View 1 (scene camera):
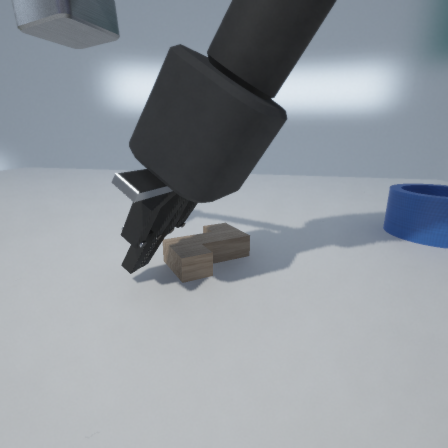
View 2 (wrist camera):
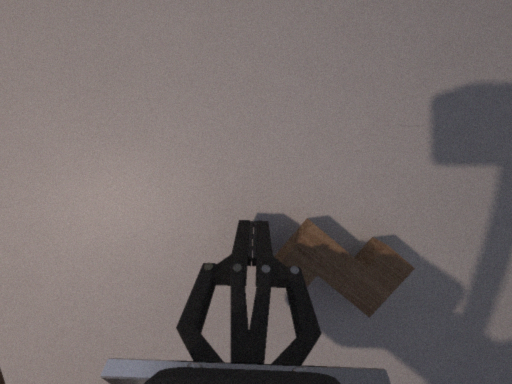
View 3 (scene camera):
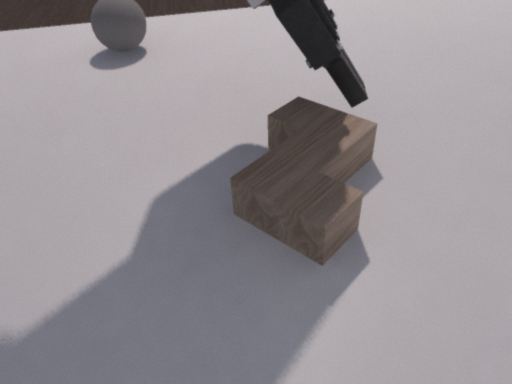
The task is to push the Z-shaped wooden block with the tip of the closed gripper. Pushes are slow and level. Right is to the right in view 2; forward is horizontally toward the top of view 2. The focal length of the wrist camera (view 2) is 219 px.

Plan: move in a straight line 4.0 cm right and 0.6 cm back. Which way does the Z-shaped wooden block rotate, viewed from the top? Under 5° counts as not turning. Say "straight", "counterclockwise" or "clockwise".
clockwise
